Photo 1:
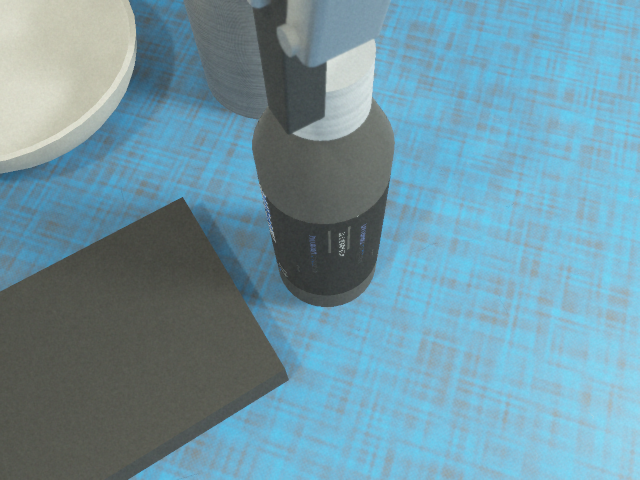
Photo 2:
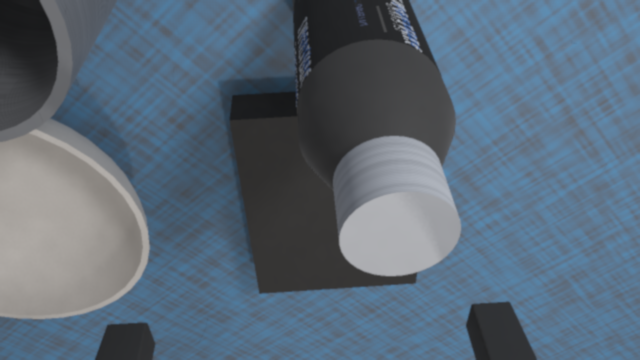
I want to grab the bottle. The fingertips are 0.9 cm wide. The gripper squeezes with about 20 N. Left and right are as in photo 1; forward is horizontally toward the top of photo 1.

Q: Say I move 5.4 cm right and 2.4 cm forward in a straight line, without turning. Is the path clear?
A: Yes.
